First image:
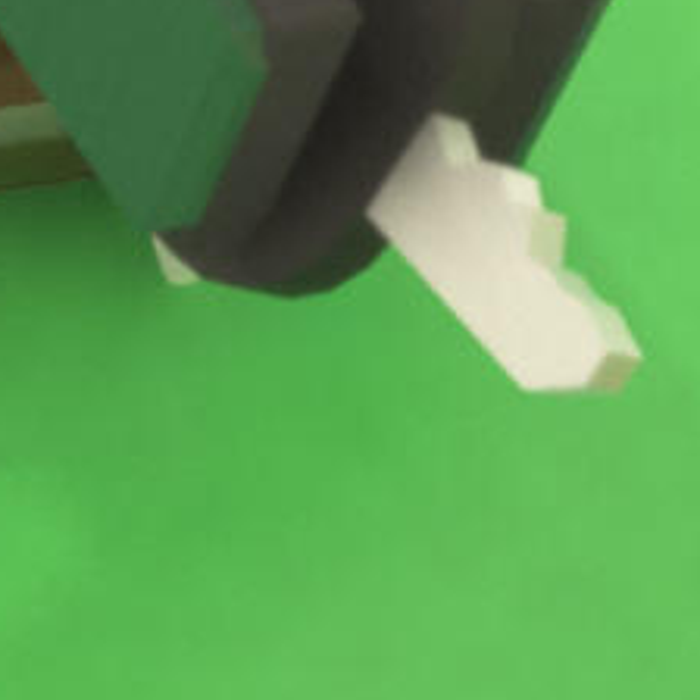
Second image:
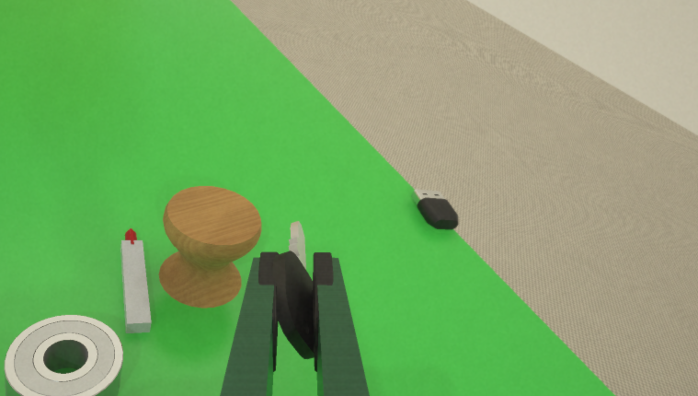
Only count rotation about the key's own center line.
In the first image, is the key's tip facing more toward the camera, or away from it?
toward
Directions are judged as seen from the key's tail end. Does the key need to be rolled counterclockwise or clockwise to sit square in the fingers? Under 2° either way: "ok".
clockwise
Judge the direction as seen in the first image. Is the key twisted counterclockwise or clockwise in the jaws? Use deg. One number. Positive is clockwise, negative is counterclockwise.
24
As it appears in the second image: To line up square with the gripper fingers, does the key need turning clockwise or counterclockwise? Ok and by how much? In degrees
clockwise, 24°
